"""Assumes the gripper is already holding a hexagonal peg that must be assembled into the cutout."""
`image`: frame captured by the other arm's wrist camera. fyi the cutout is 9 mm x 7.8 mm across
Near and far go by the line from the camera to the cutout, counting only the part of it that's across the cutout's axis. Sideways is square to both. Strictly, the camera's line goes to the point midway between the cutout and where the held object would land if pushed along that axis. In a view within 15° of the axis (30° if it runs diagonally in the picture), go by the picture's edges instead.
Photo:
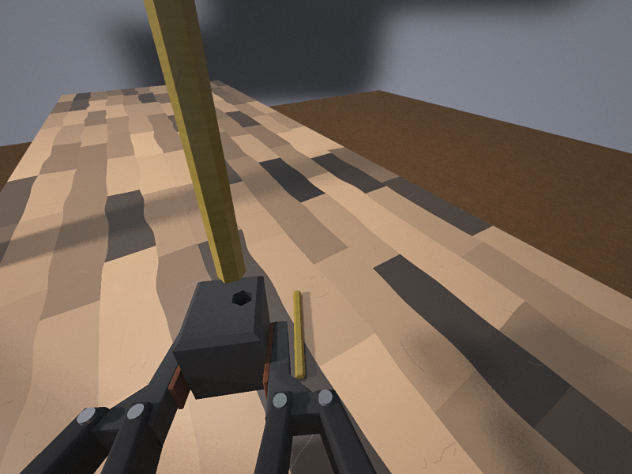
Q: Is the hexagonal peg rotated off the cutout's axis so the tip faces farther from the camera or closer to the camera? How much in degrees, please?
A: 0°
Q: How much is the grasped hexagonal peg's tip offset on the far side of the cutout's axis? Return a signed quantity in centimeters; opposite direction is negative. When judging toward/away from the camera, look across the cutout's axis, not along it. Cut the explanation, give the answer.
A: -1.5
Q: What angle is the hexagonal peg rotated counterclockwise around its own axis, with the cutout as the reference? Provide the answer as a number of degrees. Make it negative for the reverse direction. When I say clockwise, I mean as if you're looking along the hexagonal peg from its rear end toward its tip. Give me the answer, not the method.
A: -21
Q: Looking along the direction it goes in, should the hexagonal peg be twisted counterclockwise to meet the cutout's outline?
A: Yes.
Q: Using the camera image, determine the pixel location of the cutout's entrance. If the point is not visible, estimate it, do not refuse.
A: [242, 297]
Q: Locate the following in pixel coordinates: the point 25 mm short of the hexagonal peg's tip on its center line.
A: [215, 202]
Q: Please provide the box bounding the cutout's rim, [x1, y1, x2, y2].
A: [232, 290, 252, 305]
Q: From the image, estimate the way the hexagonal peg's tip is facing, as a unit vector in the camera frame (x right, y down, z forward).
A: [0.00, 0.85, 0.53]
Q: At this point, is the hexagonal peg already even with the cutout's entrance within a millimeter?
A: No
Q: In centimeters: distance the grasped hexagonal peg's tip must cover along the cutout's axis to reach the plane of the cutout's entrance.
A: 2.5 cm
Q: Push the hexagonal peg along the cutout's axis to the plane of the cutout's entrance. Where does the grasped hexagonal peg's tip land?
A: [244, 327]
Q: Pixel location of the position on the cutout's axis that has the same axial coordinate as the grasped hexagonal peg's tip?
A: [231, 248]
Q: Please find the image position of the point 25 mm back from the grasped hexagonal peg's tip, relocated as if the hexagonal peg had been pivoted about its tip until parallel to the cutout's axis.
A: [215, 202]
